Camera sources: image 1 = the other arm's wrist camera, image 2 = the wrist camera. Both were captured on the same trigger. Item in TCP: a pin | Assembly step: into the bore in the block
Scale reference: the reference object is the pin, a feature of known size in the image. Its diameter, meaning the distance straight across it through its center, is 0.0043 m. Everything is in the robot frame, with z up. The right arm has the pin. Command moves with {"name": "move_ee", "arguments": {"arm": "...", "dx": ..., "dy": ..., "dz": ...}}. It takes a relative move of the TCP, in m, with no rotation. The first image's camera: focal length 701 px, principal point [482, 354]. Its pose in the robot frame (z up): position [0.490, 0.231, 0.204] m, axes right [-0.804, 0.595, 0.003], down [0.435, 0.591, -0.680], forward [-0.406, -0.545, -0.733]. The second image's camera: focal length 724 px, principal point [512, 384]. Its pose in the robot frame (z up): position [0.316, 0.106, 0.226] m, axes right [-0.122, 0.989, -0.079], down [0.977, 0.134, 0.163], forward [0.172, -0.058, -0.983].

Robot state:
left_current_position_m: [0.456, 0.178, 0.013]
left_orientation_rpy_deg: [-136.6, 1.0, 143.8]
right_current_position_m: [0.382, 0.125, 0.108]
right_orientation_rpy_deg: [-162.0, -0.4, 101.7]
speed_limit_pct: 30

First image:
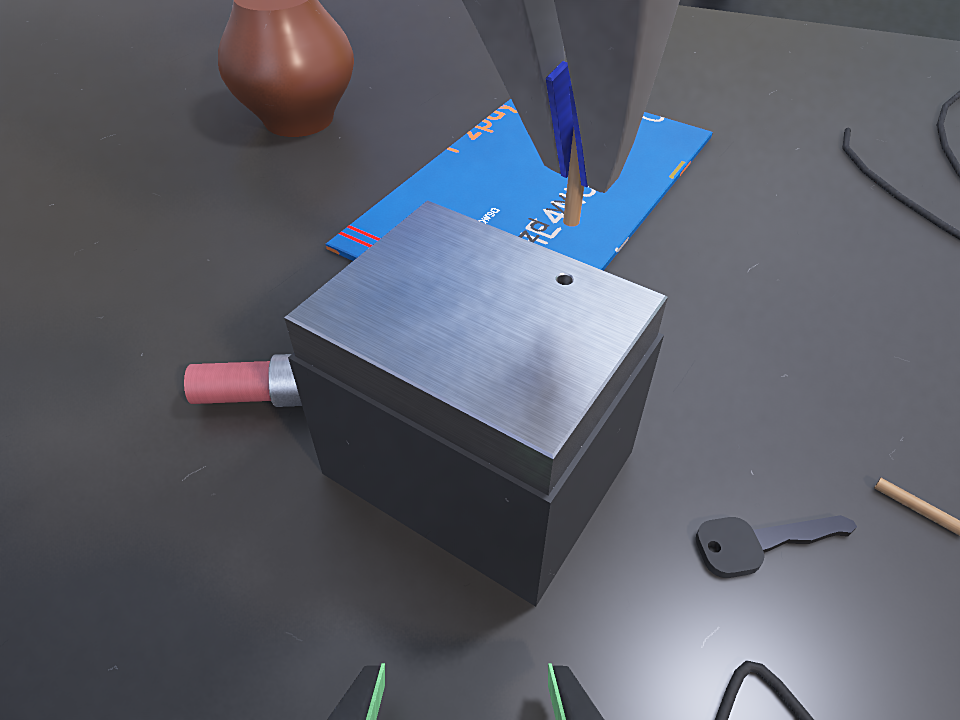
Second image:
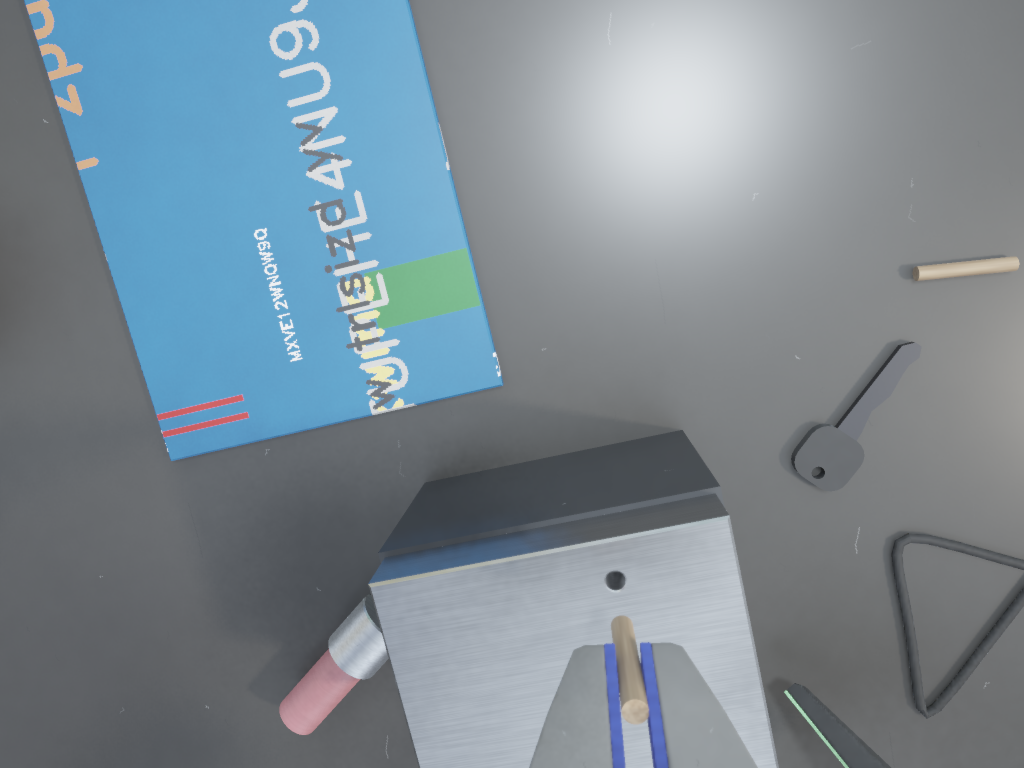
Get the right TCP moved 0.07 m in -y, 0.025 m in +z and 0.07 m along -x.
{"name": "move_ee", "arguments": {"arm": "right", "dx": -0.070, "dy": -0.070, "dz": 0.025}}
